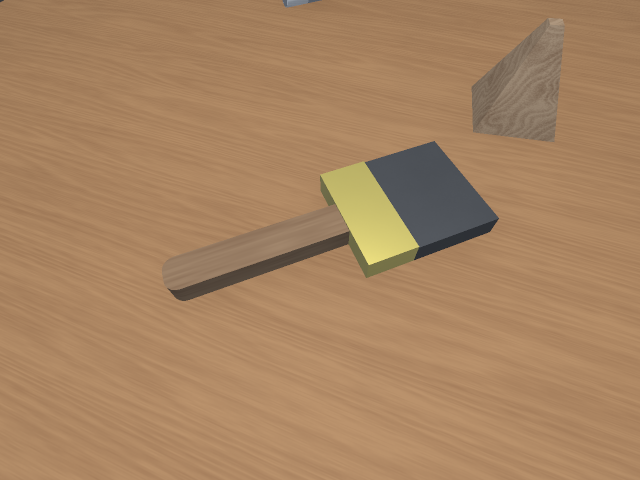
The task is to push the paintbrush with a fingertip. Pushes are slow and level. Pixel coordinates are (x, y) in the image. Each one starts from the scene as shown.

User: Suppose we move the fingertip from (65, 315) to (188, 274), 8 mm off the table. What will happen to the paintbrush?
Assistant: It slides along with almost no turn.

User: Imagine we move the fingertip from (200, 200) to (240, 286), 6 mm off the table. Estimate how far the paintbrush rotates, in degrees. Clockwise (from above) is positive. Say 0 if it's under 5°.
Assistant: -17

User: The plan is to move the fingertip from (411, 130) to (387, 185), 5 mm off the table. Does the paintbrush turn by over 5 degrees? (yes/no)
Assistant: yes

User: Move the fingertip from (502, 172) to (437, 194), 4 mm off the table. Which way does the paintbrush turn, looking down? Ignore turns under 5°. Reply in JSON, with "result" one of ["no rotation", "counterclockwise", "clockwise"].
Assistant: {"result": "no rotation"}

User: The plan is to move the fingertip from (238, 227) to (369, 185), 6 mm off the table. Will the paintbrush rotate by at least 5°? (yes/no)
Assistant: yes

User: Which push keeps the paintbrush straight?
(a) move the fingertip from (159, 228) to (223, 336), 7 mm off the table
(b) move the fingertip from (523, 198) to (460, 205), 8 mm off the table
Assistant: (b)

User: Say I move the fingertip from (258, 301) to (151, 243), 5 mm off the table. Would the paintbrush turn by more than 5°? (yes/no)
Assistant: yes

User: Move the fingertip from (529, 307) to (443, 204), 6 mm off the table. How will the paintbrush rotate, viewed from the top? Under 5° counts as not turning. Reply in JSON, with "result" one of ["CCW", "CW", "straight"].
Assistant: {"result": "CCW"}

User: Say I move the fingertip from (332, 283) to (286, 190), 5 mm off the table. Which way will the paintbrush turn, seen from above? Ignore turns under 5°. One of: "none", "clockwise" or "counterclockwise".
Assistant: clockwise

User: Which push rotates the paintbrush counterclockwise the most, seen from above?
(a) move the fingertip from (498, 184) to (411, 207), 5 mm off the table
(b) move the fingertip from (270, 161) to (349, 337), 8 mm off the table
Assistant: (b)

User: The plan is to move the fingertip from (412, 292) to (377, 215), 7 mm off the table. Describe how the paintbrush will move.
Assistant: It slides, and turns counterclockwise by about 20° (seen from above).

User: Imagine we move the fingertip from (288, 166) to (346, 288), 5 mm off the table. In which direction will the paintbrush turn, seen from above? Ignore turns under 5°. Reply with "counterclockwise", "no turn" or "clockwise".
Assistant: counterclockwise

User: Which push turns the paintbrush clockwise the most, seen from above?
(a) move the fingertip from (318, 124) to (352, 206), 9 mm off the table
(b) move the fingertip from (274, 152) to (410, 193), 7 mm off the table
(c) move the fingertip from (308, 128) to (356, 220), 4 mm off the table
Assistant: (b)
